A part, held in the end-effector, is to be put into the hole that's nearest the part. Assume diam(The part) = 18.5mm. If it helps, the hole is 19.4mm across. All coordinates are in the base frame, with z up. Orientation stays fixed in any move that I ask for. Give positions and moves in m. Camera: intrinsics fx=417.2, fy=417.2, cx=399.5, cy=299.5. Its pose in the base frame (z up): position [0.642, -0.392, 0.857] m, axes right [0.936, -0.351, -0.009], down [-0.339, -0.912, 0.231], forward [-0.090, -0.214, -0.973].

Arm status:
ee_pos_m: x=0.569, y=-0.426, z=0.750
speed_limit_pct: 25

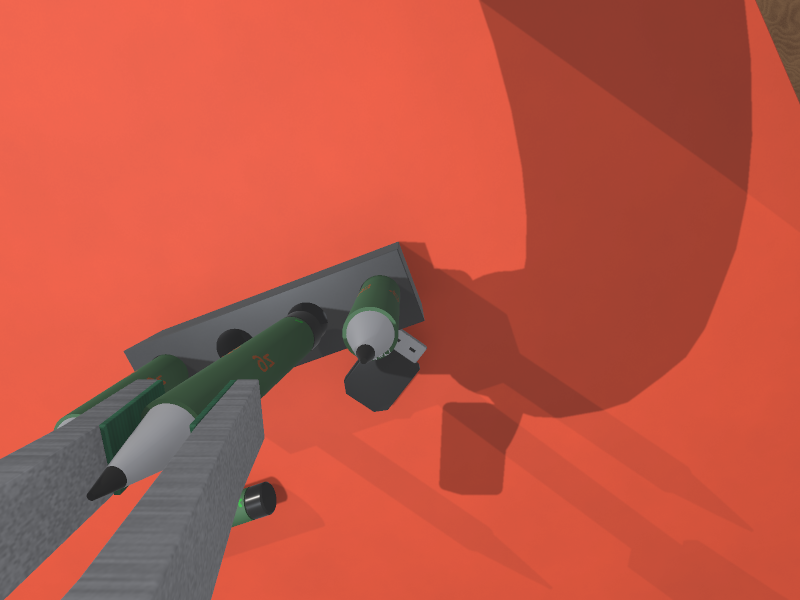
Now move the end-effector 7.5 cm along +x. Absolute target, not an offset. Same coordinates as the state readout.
x=0.644, y=-0.426, z=0.750

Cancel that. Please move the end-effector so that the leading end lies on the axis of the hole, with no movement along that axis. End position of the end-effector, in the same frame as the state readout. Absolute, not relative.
x=0.569, y=-0.425, z=0.750
